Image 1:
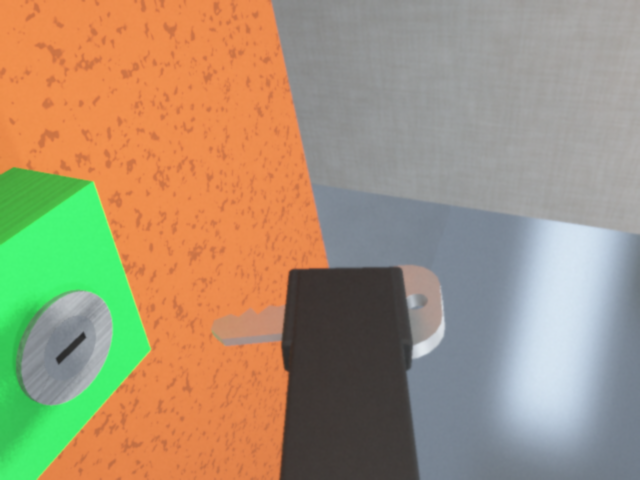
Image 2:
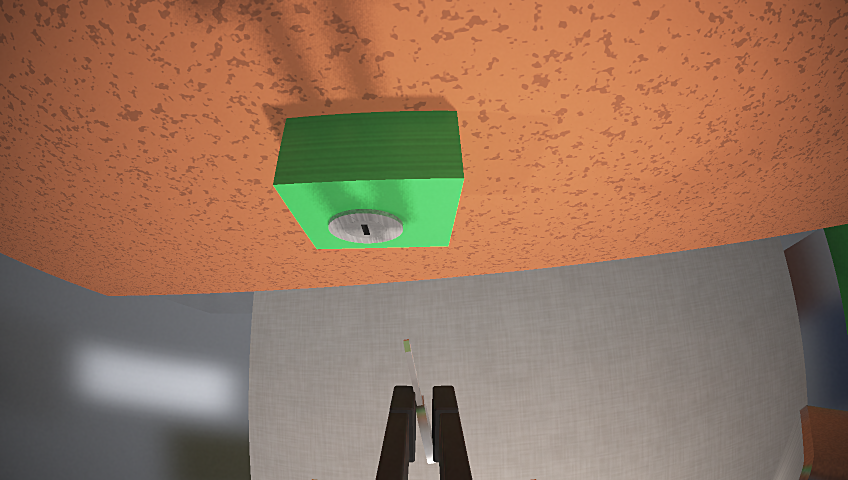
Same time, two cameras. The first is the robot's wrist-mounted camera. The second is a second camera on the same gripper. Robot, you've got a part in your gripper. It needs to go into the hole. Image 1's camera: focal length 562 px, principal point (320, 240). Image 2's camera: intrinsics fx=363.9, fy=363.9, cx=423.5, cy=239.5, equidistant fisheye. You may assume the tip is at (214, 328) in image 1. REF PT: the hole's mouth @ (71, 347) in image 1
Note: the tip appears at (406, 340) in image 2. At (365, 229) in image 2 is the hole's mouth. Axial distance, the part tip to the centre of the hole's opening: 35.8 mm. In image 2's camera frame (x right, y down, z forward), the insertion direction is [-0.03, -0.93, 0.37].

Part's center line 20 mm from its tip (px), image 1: (316, 317)
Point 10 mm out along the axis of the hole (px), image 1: (107, 359)
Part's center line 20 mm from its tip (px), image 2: (418, 398)
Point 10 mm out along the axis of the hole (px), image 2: (364, 258)
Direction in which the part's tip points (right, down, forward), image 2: [-0.20, -0.98, 0.08]
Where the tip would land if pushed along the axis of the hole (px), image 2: (404, 234)
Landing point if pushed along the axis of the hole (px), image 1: (69, 288)

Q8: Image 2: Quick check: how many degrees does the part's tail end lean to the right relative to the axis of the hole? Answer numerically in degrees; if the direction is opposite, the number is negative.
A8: 11

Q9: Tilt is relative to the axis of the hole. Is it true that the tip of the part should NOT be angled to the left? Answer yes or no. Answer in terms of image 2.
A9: yes

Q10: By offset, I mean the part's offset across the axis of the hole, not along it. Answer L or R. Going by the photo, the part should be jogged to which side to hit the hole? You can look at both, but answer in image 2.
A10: L

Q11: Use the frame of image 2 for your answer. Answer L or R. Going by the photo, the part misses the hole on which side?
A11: R

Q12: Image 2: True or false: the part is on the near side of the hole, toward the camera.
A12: False

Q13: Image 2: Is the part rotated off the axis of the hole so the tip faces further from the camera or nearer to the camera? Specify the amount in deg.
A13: 16° nearer

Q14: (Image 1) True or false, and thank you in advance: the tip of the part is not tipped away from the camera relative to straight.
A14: True

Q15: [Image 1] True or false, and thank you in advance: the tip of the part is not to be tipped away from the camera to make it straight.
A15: False
